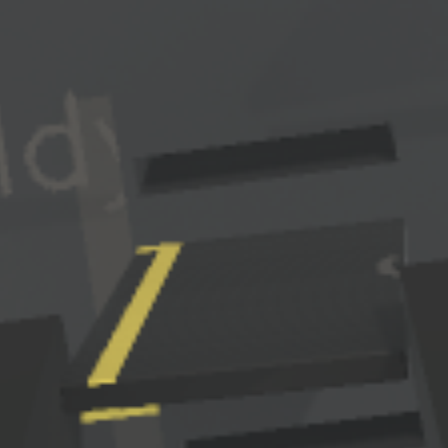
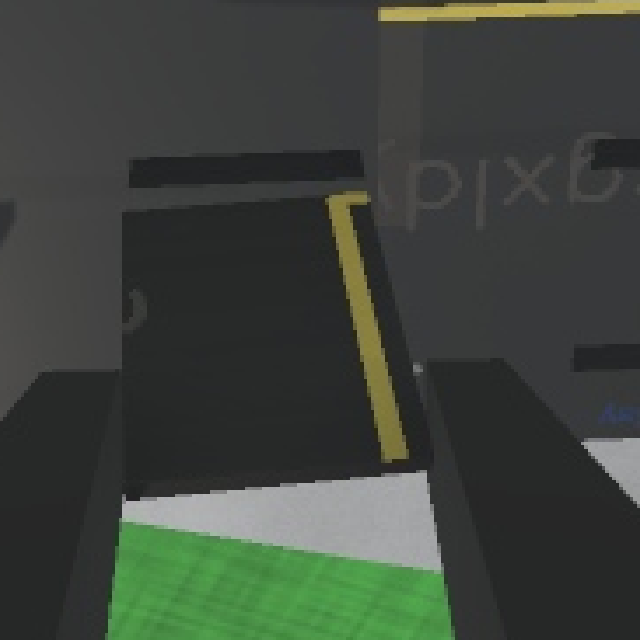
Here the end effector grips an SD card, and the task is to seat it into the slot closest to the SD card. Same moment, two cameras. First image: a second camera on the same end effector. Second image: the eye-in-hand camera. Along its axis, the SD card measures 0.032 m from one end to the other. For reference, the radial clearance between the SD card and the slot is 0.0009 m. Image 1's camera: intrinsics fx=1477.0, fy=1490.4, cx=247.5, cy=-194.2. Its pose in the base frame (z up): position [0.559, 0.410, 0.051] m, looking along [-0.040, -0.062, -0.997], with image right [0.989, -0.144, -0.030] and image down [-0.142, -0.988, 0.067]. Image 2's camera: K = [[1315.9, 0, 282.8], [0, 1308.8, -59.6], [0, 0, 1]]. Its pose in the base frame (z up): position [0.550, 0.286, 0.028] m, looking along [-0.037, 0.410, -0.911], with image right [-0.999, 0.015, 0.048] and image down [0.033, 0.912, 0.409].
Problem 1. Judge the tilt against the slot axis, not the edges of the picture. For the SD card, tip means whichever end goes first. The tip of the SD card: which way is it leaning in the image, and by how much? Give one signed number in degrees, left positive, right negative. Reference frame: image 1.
-4°
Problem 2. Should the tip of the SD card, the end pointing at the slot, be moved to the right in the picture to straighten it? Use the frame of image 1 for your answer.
No
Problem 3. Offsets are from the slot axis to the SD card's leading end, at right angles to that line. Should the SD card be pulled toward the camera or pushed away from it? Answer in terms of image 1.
pulled
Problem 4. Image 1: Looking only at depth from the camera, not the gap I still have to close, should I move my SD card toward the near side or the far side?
Toward the near side.
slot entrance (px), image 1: (264, 160)
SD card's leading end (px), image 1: (271, 243)
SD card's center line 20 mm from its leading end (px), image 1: (248, 321)
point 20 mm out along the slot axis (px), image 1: (260, 232)
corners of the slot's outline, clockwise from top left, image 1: (132, 158), (392, 122), (398, 161), (138, 196)
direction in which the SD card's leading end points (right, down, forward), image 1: [0.10, 0.00, 0.99]
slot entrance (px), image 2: (246, 168)
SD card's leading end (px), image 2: (245, 208)
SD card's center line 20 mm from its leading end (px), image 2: (265, 361)
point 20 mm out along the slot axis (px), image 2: (251, 288)
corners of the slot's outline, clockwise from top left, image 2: (126, 158), (365, 148), (365, 178), (128, 188)
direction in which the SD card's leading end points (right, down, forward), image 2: [-0.11, -0.47, 0.87]
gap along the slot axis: 0.0126 m
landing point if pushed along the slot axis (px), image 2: (242, 139)
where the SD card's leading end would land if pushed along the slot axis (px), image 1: (273, 197)
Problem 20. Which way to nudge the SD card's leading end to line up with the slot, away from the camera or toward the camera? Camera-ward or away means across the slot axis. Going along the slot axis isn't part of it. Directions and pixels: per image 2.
away
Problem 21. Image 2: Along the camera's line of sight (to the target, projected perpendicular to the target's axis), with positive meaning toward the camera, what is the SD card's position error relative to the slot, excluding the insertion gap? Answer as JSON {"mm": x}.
{"mm": 3.8}
